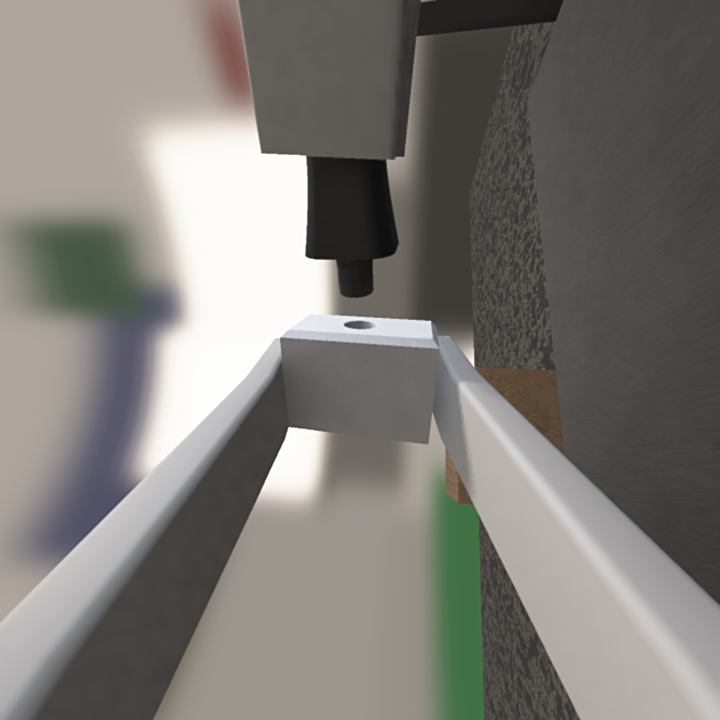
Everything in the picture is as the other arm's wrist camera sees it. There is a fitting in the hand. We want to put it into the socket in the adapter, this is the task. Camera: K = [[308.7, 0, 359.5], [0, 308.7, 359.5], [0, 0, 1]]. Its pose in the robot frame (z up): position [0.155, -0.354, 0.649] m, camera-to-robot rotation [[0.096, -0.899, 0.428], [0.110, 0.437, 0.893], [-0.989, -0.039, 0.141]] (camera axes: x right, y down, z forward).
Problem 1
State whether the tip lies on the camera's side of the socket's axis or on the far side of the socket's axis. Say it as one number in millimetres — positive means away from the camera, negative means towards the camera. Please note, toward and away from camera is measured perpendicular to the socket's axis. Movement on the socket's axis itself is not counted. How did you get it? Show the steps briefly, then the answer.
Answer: Tip at (356, 291), socket at (360, 324)
Gap along the axis ≈ 9.3 mm
Pushed straight in, it lands at (356, 329)
Its miss has a component of 5.2 px towards the camera
Scale that way ≈ 1.08 px/mm
Offset = 5.2 / 1.08 = 4.8 mm
Final answer: -4.8

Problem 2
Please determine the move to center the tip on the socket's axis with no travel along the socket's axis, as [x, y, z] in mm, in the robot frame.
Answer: [3.6, 3.3, -0.3]

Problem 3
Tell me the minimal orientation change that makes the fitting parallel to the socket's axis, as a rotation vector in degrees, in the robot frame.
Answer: [2, 1, 12]

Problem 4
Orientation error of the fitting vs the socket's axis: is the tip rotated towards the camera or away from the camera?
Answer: Away

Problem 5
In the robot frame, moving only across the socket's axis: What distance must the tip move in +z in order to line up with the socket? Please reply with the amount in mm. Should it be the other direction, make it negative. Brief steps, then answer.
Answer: Move right ≈ 1.1 mm, along [0.09, 0.12, -0.99]
Move away from the camera ≈ 4.8 mm, along [0.73, 0.66, 0.15]
z: 1.1 × -0.99 + 4.8 × 0.15 = -0.4 mm
Final answer: -0.4

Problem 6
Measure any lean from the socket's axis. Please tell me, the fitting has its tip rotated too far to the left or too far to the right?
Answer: Too far to the right.

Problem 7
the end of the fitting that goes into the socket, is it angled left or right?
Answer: right

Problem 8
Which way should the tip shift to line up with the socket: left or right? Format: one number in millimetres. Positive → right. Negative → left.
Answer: 1.1

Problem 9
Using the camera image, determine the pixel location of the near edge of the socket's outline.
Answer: (360, 329)

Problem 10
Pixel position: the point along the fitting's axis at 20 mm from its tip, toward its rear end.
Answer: (350, 196)

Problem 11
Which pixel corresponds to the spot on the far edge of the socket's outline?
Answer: (360, 320)

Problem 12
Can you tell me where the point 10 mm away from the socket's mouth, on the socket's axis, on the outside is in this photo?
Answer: (361, 285)

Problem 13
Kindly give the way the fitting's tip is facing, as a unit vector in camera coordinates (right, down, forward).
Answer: [0.06, 0.83, 0.55]

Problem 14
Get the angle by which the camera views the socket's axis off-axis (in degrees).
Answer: 75°

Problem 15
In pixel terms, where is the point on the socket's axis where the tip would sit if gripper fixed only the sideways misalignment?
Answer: (360, 288)
